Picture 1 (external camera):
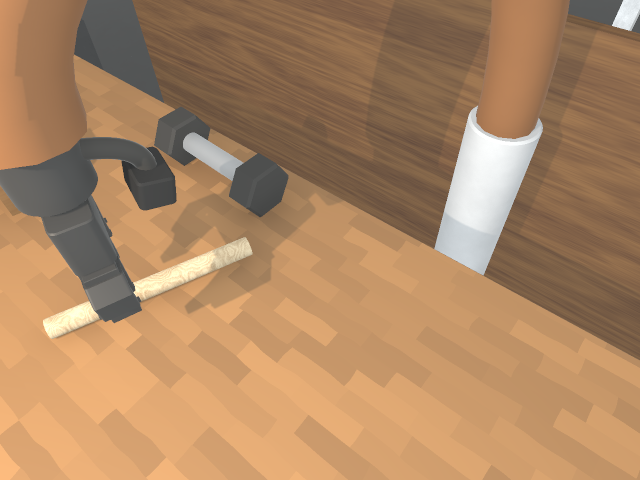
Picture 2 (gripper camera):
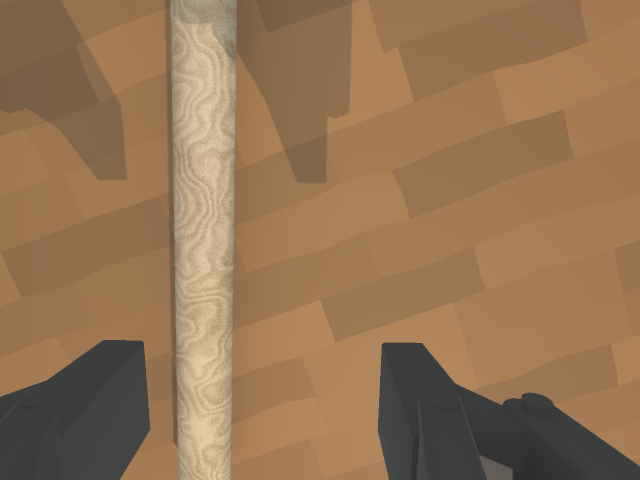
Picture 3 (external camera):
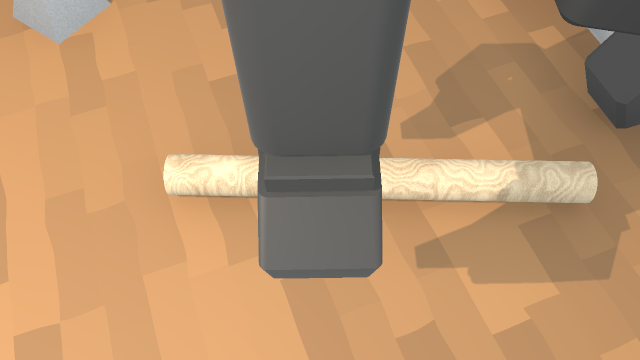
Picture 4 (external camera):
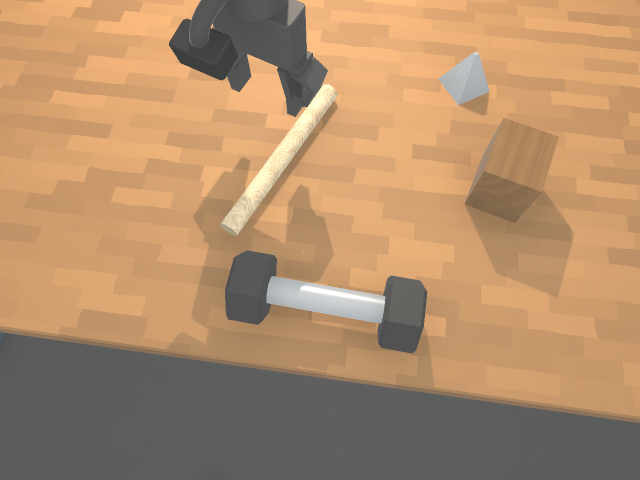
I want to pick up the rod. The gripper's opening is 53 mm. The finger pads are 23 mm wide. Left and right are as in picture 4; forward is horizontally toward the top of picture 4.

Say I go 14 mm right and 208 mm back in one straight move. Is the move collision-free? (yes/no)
yes
